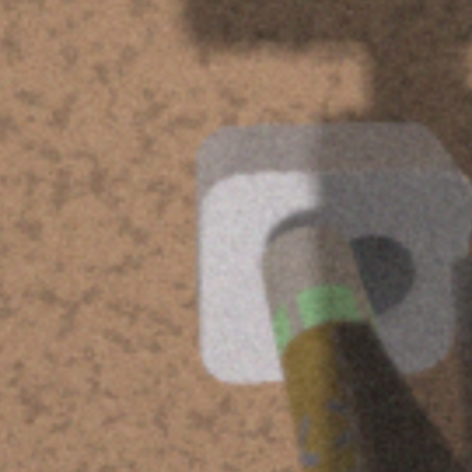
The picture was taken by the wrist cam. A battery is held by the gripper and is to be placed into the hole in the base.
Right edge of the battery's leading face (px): x=349, y=244
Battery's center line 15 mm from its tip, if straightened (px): x=323, y=318
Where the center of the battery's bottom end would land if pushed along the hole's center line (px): x=296, y=230
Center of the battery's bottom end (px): x=305, y=258

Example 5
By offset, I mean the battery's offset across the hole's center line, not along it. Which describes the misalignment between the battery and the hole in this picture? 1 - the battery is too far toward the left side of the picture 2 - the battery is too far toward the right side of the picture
1
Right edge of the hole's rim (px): x=416, y=264
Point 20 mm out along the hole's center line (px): x=400, y=358
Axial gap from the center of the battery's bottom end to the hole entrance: 8 mm

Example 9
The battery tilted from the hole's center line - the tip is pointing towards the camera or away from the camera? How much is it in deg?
13 deg towards

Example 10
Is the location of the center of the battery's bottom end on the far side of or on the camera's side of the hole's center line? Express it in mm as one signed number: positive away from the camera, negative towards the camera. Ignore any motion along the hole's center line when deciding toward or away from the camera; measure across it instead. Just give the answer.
-15

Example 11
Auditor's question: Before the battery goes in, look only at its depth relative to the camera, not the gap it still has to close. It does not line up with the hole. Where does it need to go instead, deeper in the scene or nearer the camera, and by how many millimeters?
Deeper in the scene, 15 mm
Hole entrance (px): x=369, y=281
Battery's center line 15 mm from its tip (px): x=326, y=335
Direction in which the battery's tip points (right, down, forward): [-0.15, -0.62, 0.77]
